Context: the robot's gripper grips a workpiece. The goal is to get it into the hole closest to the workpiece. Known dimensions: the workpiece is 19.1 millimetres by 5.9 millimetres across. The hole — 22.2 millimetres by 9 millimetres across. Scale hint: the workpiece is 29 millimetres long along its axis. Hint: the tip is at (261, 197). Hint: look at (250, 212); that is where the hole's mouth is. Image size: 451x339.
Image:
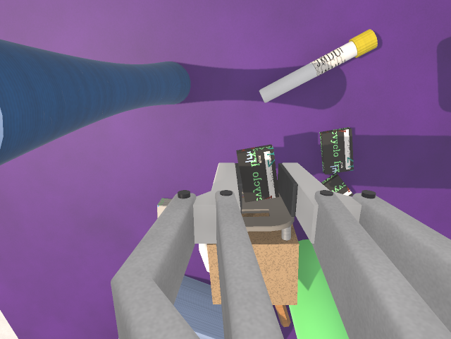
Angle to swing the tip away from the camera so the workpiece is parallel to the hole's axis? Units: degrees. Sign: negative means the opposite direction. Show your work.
If it were straight, the workpiece would be seen about 65° from end-on
It's seen about 60° from end-on
Its rear end leans 65 - 60 = 5° nearer to the camera, so its tip points further from the camera
=> -5
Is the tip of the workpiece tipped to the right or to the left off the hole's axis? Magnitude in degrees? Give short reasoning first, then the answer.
Tip at (261, 197)
20 mm back along its center line: (256, 165)
If it were straight, that would be at (260, 163)
The difference has a component of 4.0 px to the left
At about 1.87 px/mm, that's 4.0 / 1.87 = 2.1 mm
Its rear end leans asin(2.1 / 20) = 6° that way, so its tip points to the right
=> Right, 6°
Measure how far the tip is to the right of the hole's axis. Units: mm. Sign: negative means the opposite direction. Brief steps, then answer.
Tip at (261, 197), hole at (250, 212)
Gap along the axis ≈ 9.7 mm
Pushed straight in, it lands at (261, 212)
Its miss has a component of 11.6 px to the right
Scale that way ≈ 1.74 px/mm
Offset = 11.6 / 1.74 = 6.7 mm
=> 6.7
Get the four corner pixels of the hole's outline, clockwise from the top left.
(231, 209), (268, 208), (270, 216), (230, 217)
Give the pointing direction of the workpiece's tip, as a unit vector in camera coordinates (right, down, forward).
[0.18, 0.90, 0.39]
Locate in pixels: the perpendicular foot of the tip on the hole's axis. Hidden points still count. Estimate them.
(249, 197)
